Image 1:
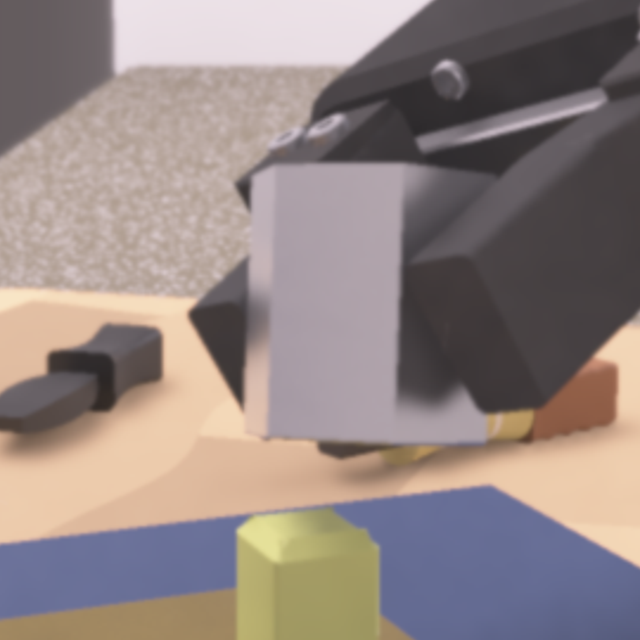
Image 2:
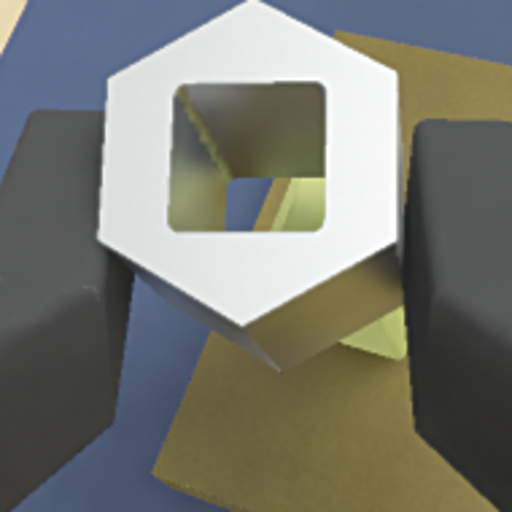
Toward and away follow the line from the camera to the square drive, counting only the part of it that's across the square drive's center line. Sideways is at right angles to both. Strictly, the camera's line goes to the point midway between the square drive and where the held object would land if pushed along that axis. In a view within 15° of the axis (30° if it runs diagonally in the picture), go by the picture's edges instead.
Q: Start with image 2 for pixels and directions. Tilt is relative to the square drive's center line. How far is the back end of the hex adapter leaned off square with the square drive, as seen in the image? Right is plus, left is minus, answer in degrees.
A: 2°

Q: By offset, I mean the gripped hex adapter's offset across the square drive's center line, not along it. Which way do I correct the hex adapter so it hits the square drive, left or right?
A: right

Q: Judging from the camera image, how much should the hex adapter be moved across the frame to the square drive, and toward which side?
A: 4.9 mm toward the right

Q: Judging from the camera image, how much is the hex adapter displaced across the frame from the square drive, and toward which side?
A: 4.9 mm toward the left

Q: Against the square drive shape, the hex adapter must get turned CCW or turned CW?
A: CW

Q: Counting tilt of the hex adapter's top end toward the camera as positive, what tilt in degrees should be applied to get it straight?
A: -13°

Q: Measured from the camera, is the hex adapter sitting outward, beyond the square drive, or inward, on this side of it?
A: Inward

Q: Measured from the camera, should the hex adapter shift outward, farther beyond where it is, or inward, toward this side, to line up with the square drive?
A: Outward
